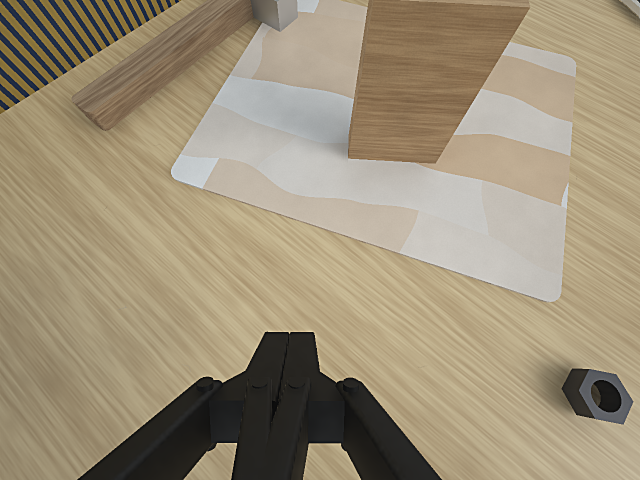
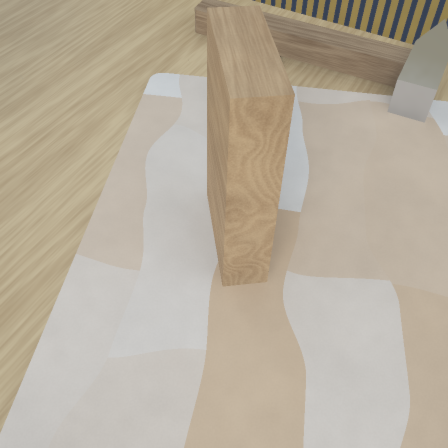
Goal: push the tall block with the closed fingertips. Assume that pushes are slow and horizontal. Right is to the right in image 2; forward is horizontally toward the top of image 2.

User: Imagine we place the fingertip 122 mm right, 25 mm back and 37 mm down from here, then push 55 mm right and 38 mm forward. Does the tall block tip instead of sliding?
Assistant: No
